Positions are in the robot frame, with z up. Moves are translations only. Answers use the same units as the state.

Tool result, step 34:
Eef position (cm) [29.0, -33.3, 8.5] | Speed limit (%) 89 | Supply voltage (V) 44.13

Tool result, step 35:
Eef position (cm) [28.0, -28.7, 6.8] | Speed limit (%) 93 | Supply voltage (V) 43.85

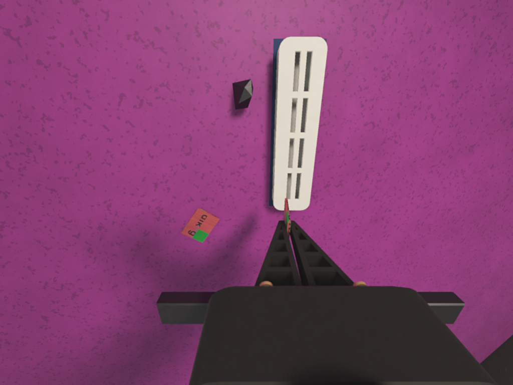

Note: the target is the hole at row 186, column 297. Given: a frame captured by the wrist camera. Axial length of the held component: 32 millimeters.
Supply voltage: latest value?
43.85 V
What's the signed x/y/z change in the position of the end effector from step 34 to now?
[-1.0, 4.6, -1.7]
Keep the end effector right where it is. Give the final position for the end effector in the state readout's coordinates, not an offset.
[28.0, -28.7, 6.8]
